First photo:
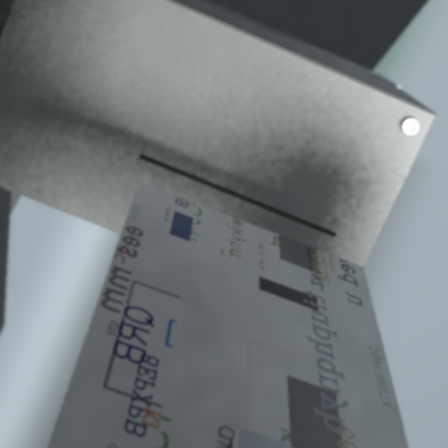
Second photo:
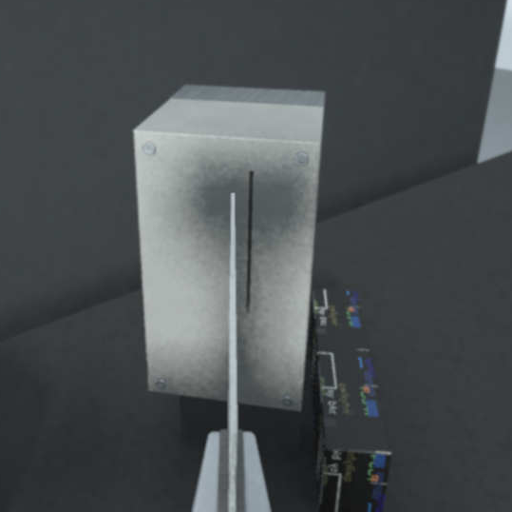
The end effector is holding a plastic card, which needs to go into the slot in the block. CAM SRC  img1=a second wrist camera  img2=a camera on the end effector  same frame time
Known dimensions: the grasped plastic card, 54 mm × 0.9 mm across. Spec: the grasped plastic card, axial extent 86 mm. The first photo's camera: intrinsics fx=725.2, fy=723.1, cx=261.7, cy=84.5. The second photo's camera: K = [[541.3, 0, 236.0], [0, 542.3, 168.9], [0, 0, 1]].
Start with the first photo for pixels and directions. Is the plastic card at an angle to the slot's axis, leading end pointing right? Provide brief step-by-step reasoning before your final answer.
Leading end at (253, 226)
50 mm back along its center line: (251, 387)
If it were straight, that would be at (260, 337)
The difference has a component of 11.2 px left
At about 6.47 px/mm, that's 11.2 / 6.47 = 1.7 mm
Its back end leans asin(1.7 / 50) = 2° that way, so its leading end points right
Final answer: yes

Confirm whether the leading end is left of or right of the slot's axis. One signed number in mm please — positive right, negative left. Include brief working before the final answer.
Leading end at (253, 226), slot at (239, 196)
Gap along the axis ≈ 24.8 mm
Pushed straight in, it lands at (250, 193)
Its miss has a component of 11.9 px right
Scale that way ≈ 3.92 px/mm
Offset = 11.9 / 3.92 = 3.0 mm
Final answer: 3.0

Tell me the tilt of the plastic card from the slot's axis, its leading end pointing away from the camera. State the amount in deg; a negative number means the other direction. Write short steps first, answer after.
If it were straight, the plastic card would be seen about 20° from end-on
It's seen about 30° from end-on
Its back end leans 30 - 20 = 10° away from the camera, so its leading end points towards the camera
Final answer: -10
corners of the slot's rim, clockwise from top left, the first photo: (143, 154), (333, 231), (331, 236), (141, 159)
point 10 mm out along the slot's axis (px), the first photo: (239, 208)
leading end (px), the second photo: (231, 277)
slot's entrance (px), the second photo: (249, 245)
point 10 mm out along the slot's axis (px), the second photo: (245, 260)
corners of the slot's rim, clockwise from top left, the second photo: (249, 173), (253, 173), (249, 310), (246, 310)
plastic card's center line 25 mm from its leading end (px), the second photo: (231, 328)
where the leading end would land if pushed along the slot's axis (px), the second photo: (244, 238)

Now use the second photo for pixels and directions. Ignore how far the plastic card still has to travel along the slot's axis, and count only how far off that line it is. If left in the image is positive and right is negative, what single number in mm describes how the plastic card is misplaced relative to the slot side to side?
+2.4 mm

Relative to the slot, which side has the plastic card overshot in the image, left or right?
Left
